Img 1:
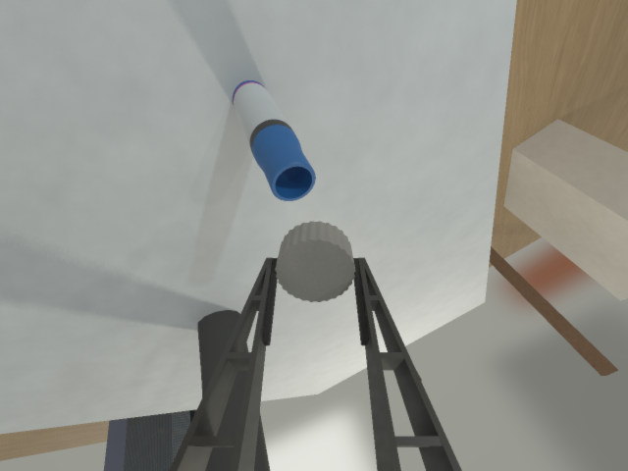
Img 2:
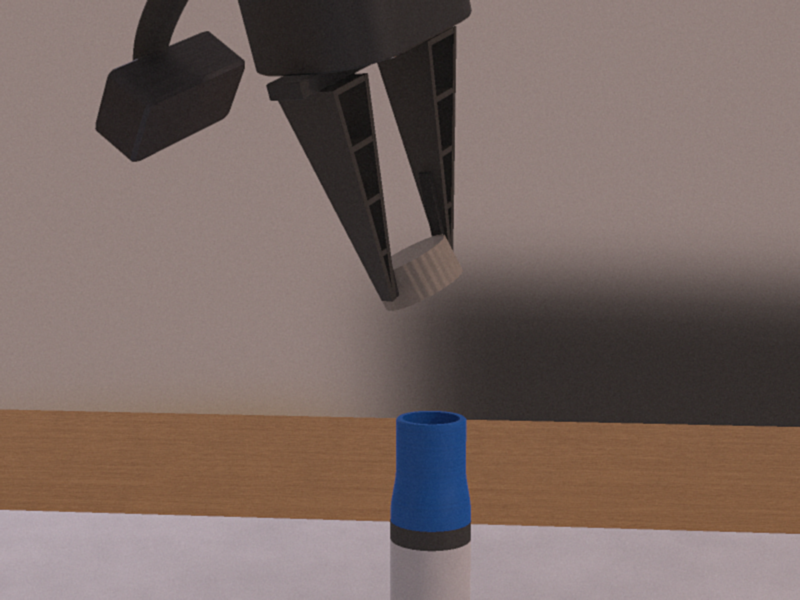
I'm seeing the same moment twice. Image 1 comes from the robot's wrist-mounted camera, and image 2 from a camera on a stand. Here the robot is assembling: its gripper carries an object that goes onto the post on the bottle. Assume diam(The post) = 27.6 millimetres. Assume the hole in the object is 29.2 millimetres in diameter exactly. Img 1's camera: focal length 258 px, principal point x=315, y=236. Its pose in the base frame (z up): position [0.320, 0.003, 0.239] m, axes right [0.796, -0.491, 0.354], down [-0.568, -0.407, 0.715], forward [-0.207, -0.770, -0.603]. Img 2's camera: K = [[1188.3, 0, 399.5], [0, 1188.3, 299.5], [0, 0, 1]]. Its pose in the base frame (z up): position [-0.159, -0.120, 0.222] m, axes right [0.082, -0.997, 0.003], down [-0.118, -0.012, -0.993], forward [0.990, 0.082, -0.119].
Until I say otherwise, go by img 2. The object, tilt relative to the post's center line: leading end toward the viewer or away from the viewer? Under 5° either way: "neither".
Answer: Away

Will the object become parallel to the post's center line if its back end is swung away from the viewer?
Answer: Yes

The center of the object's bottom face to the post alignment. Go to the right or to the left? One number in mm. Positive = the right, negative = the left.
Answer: 2.9

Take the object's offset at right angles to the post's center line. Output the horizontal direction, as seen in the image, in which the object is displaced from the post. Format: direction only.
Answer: left

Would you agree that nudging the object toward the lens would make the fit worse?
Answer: Yes

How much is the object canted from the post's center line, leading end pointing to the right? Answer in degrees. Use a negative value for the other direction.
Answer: 27.6
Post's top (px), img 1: x=294, y=183
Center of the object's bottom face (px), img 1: x=315, y=252
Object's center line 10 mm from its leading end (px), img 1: x=315, y=265
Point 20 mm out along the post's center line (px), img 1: x=305, y=205
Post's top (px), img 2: x=431, y=417
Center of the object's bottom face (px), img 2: x=424, y=289
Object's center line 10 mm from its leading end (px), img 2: x=412, y=266
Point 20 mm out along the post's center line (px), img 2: x=431, y=367
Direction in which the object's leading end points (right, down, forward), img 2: [0.46, 0.86, 0.20]
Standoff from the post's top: 51.0 mm
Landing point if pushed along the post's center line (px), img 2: x=423, y=420
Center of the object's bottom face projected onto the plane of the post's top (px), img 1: x=284, y=186
